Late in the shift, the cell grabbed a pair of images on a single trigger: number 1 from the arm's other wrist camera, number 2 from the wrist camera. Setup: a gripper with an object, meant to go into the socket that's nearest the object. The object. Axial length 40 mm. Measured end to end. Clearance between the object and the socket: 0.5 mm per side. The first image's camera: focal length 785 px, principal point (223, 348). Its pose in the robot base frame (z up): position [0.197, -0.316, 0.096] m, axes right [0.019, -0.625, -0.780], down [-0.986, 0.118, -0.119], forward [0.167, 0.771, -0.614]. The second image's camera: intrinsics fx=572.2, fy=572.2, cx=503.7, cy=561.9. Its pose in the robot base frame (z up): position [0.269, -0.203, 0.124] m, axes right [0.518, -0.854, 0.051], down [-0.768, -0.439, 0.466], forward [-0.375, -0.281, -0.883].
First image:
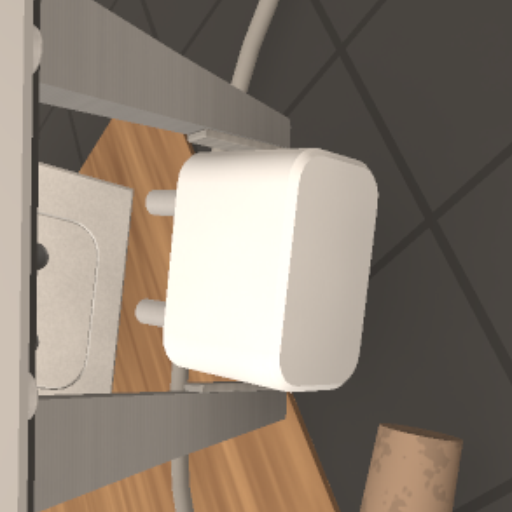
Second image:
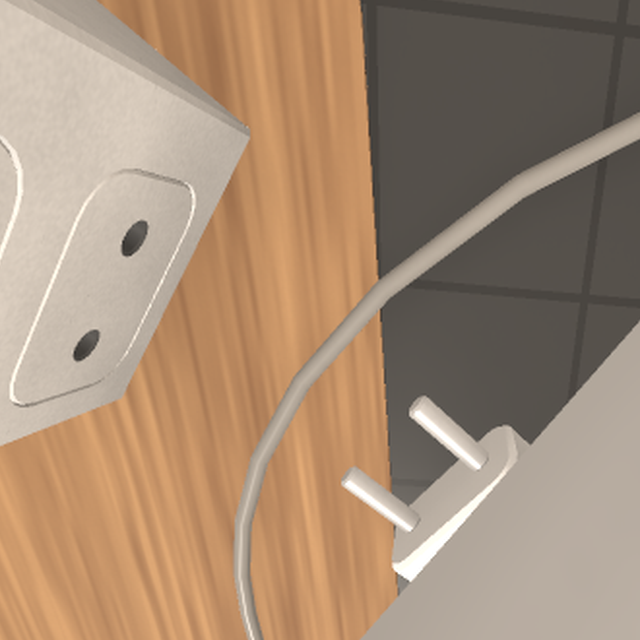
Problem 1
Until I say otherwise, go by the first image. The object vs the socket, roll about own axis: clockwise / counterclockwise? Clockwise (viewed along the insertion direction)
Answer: counterclockwise
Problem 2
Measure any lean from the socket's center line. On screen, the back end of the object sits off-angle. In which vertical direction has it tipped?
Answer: Down
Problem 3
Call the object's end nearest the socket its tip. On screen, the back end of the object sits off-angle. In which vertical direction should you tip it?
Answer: Up
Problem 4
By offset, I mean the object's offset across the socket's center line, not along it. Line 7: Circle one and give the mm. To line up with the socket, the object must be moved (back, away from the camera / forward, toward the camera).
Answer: Forward, toward the camera, 2 mm
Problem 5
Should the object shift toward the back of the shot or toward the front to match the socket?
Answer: Toward the front
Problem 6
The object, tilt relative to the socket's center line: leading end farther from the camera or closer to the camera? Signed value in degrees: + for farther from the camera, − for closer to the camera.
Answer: -6
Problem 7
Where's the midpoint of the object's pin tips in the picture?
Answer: (148, 257)
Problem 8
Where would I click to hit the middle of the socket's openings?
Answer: (30, 298)
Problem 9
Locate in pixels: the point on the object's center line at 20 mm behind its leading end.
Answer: (230, 265)
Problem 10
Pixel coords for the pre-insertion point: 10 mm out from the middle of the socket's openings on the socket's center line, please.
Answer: (51, 296)
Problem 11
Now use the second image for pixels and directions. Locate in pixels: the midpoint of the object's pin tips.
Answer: (379, 440)
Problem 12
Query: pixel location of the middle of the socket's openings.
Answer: (109, 294)
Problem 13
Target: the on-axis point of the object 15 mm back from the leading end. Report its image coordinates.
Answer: (442, 490)
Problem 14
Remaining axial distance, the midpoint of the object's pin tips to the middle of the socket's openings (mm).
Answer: 45 mm
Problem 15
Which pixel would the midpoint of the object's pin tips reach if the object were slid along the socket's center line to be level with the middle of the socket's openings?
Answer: (126, 262)
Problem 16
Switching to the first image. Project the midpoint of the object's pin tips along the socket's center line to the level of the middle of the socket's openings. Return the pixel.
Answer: (37, 274)
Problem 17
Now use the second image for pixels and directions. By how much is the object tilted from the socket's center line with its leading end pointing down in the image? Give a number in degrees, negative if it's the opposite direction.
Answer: -4
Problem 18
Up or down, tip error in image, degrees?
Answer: Up 4°
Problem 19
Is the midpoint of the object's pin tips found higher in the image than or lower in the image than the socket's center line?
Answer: higher
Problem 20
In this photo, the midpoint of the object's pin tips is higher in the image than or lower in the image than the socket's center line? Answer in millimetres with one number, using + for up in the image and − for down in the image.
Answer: 6
